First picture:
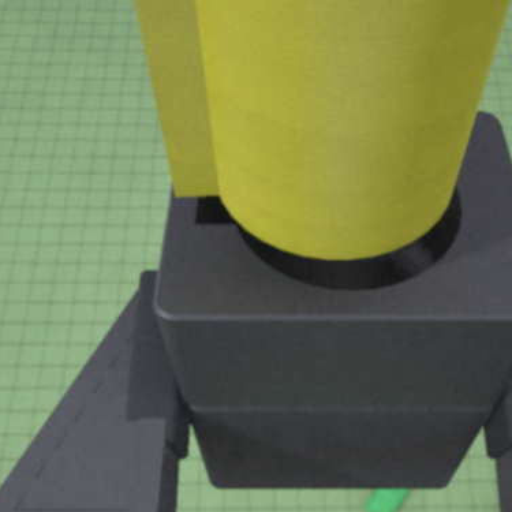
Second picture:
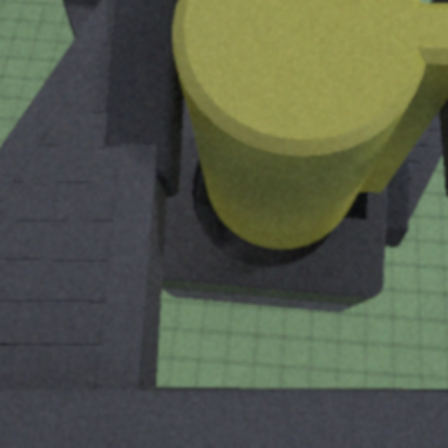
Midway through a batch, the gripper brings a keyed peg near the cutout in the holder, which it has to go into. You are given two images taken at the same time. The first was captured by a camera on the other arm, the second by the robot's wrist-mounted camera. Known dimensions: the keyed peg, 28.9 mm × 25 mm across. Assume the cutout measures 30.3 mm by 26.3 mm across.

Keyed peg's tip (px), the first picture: [333, 175]
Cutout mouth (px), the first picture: [346, 199]
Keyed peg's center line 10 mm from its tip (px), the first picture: [340, 94]
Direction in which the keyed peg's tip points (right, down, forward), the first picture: [-0.01, 0.54, 0.84]
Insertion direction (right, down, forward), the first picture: [0.00, 0.56, 0.83]
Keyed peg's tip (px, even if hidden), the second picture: [281, 173]
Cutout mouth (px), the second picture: [268, 187]
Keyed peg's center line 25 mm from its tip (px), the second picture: [286, 131]
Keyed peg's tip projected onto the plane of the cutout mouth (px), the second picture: [280, 179]
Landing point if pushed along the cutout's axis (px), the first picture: [331, 210]

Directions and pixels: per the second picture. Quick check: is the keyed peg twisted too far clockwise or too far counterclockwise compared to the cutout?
counterclockwise

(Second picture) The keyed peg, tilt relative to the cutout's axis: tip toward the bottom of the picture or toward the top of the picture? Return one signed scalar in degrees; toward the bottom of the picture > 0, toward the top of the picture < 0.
1

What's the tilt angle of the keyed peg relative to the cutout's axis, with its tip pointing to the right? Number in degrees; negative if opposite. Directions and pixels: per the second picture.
0

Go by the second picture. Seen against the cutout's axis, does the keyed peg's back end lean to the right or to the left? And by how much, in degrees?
0°

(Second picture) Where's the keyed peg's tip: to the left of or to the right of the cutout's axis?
Right

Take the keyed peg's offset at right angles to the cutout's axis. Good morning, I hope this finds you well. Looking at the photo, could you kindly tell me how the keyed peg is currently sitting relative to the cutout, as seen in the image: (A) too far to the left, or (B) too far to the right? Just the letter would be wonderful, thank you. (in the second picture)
B

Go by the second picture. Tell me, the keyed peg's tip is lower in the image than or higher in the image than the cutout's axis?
Higher

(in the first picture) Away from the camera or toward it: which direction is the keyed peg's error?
Toward the camera.
